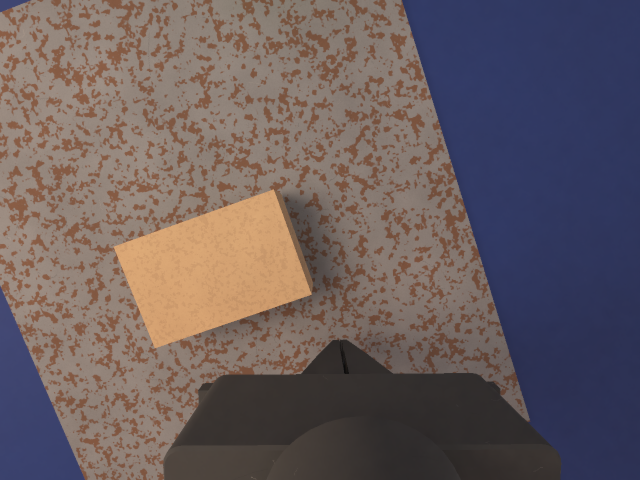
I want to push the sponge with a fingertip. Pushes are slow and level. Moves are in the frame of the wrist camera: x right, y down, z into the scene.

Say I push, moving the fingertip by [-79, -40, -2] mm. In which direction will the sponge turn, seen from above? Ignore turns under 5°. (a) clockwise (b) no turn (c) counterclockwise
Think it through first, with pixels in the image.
The push goes from [339, 345] to [214, 284].
In the image, it goes mostly left.
The center of mass is at [221, 266].
The push's line passes below the center of mass.
Pushing left, below the center of mass, turns it clockwise.
Answer: a

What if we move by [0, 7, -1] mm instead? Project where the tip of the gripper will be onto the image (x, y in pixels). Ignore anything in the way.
[339, 357]

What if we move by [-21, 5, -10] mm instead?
[305, 360]

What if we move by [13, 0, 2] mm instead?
[358, 344]

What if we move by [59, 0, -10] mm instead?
[439, 352]

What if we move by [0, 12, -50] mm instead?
[348, 418]
